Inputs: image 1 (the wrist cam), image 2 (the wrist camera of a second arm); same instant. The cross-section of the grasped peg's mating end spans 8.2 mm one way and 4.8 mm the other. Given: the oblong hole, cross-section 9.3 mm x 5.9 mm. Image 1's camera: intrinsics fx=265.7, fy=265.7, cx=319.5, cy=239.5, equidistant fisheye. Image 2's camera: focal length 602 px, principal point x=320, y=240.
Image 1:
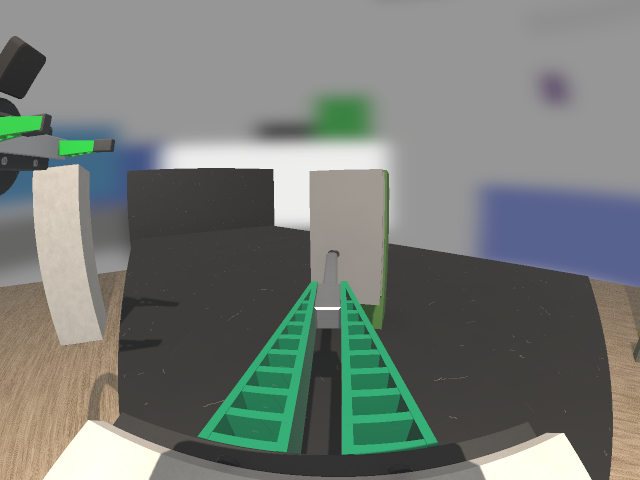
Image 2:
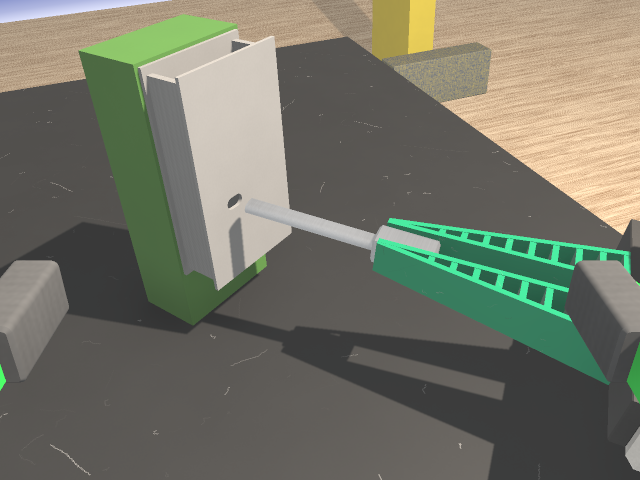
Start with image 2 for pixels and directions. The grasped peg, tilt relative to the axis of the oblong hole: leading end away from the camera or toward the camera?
Toward
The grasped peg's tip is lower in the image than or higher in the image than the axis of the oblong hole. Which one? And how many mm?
Higher, 0.7 mm
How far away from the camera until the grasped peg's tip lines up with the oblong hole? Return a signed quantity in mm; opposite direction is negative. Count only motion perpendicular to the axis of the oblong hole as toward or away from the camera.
-0.2
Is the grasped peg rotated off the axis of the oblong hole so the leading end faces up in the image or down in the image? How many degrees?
Down, 4°
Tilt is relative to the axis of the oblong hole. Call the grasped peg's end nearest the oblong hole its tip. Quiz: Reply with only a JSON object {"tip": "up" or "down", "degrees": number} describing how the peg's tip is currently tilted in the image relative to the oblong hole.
{"tip": "down", "degrees": 4}
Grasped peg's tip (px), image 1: x=331, y=255
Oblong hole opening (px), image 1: x=333, y=254
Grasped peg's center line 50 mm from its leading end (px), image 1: x=330, y=285
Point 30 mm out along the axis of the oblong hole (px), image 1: x=321, y=263
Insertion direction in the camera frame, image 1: [0.31, -0.15, 0.94]
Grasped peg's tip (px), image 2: x=248, y=205
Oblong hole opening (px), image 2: x=234, y=201
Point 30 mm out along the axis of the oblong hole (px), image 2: x=287, y=221
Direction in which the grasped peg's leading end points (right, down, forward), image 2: [-0.93, -0.28, 0.25]
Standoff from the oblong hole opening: 8.0 mm
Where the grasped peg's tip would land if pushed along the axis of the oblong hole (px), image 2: x=235, y=200
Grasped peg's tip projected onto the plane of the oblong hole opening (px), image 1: x=334, y=253
